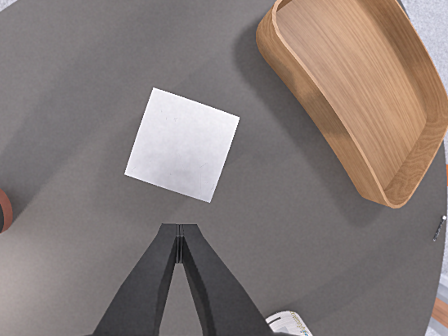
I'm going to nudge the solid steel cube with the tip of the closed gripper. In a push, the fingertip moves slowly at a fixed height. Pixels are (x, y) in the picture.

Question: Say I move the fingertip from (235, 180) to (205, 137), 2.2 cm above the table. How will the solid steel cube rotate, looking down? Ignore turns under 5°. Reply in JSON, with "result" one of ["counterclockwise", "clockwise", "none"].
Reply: {"result": "counterclockwise"}
